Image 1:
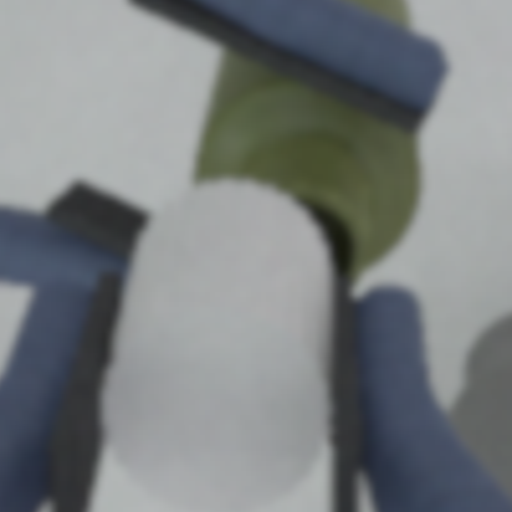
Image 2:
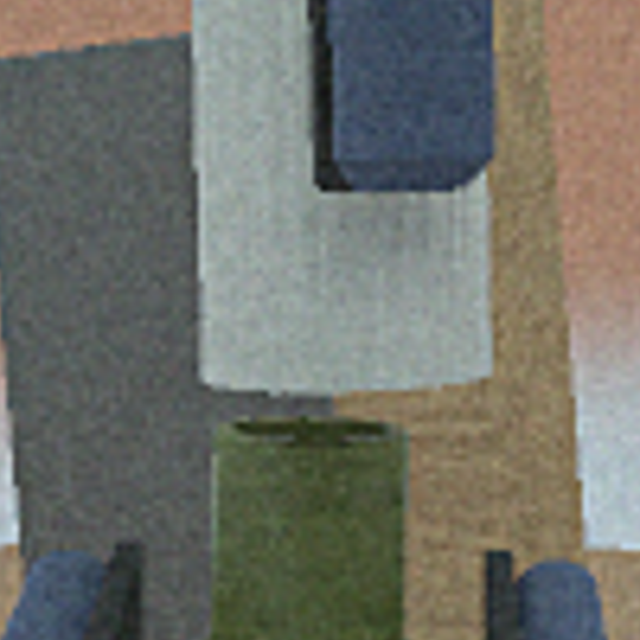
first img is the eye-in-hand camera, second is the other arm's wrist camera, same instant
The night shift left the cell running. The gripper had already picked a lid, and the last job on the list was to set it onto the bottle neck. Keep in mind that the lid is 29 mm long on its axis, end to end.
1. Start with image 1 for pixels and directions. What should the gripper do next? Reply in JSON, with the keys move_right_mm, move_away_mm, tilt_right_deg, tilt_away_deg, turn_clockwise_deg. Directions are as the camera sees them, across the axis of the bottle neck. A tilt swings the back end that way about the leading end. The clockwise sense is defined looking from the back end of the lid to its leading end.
{"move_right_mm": 6.3, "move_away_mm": -1.0, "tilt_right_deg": -1, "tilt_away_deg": 2, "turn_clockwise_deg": 0}

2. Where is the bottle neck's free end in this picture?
(300, 251)

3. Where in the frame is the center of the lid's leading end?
(231, 271)

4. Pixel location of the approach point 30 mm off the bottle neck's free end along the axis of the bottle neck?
(287, 403)

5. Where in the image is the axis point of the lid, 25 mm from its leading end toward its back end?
(218, 389)

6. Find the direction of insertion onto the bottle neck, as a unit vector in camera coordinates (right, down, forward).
[0.06, -0.31, 0.95]

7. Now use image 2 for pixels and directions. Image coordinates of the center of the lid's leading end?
(347, 376)

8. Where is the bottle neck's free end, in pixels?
(311, 428)

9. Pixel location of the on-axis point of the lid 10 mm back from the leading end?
(343, 220)

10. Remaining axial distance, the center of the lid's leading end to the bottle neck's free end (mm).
4.3 mm

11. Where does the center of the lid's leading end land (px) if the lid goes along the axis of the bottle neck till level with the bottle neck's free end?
(346, 442)

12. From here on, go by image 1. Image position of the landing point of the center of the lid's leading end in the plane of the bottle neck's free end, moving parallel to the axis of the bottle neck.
(235, 252)

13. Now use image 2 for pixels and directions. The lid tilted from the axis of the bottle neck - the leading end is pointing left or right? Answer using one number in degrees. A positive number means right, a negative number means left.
2

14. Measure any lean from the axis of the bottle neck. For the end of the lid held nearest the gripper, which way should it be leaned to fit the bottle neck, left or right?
right
